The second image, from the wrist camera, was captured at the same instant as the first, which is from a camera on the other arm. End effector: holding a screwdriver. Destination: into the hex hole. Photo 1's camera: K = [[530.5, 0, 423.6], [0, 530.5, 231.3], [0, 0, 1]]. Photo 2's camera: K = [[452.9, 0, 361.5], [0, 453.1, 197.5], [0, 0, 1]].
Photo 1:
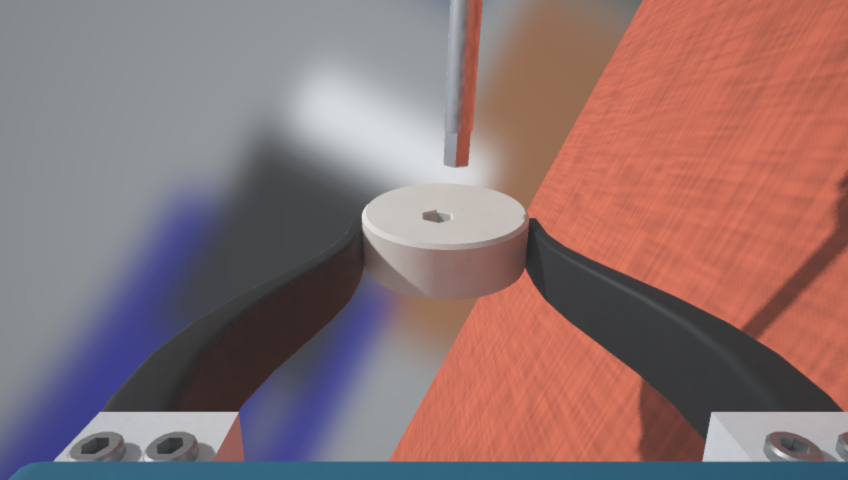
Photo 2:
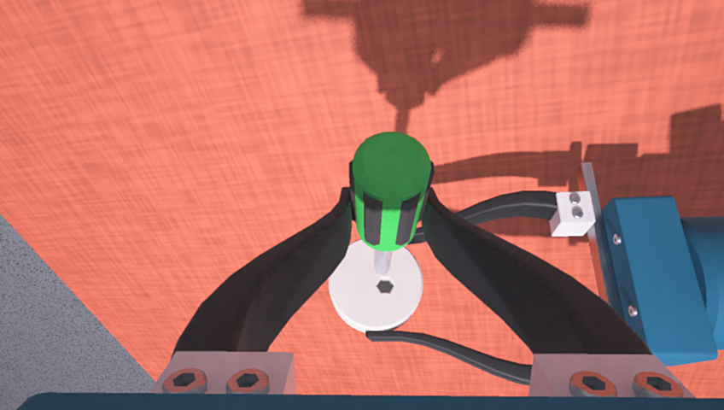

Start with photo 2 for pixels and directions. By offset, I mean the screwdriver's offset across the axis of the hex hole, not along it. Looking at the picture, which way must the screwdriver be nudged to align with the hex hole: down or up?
Down

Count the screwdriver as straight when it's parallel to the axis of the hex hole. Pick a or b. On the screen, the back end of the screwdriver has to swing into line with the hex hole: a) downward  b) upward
a

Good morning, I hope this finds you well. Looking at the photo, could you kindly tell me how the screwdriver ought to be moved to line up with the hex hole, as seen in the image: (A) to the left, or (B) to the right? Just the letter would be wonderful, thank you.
B

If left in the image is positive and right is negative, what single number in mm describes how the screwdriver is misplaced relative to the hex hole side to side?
+2.1 mm

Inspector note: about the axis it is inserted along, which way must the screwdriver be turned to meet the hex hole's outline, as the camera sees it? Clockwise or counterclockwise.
counterclockwise

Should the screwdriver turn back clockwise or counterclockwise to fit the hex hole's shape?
counterclockwise
